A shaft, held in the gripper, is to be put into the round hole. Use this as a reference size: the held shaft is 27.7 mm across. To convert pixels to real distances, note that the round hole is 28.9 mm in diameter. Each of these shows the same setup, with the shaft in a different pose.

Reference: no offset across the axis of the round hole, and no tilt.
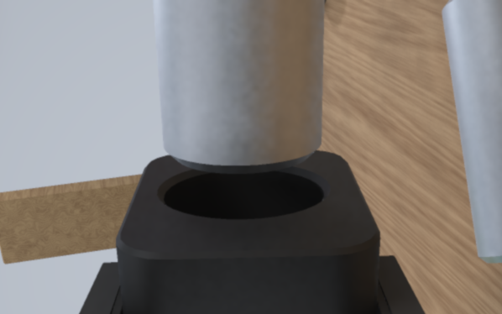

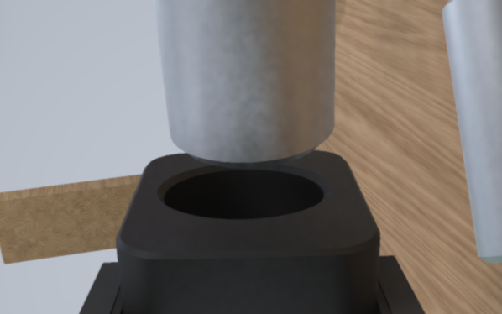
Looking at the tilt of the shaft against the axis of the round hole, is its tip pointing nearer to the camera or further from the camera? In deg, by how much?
9.2° further
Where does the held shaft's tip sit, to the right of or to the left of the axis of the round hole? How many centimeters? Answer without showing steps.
0.2 cm right
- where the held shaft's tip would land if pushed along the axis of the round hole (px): (253, 194)

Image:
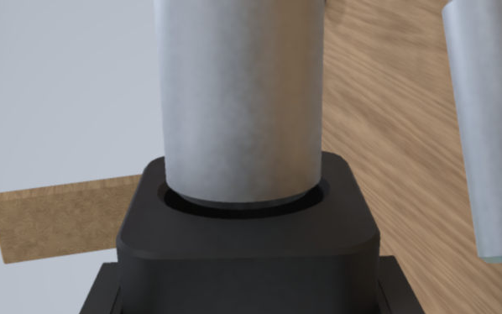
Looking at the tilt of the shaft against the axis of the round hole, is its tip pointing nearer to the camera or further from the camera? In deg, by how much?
0.1° further
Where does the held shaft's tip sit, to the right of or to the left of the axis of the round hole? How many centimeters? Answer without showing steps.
0.0 cm
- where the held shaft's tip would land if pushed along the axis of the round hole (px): (243, 187)

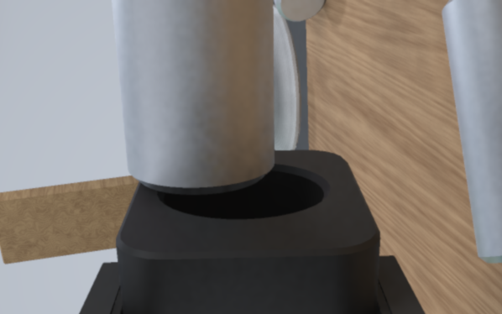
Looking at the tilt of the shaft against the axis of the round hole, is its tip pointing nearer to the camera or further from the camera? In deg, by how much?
0.0°
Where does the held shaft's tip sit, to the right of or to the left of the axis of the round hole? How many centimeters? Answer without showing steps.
0.8 cm left
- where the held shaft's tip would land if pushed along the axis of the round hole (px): (202, 175)

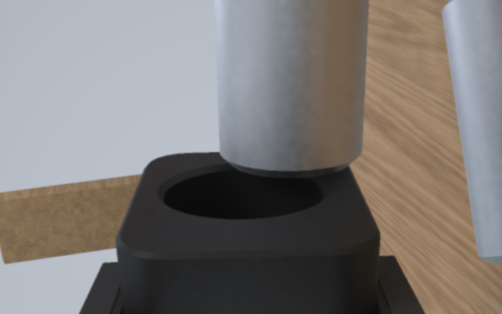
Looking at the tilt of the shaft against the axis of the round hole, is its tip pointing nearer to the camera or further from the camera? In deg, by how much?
0.0°
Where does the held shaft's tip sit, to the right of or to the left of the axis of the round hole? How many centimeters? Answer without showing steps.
0.9 cm right
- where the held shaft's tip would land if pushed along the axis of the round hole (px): (290, 165)

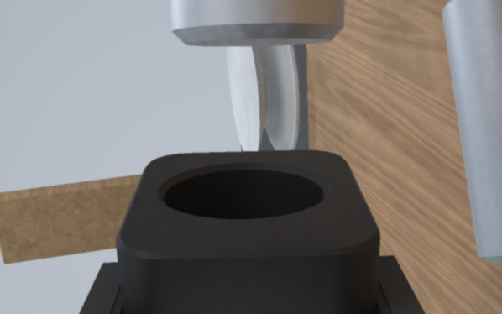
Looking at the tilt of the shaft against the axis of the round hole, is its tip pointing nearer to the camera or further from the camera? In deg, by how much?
10.8° nearer
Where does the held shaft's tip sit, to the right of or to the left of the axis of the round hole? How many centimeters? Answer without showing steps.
0.3 cm right
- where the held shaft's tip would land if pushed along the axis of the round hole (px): (260, 192)
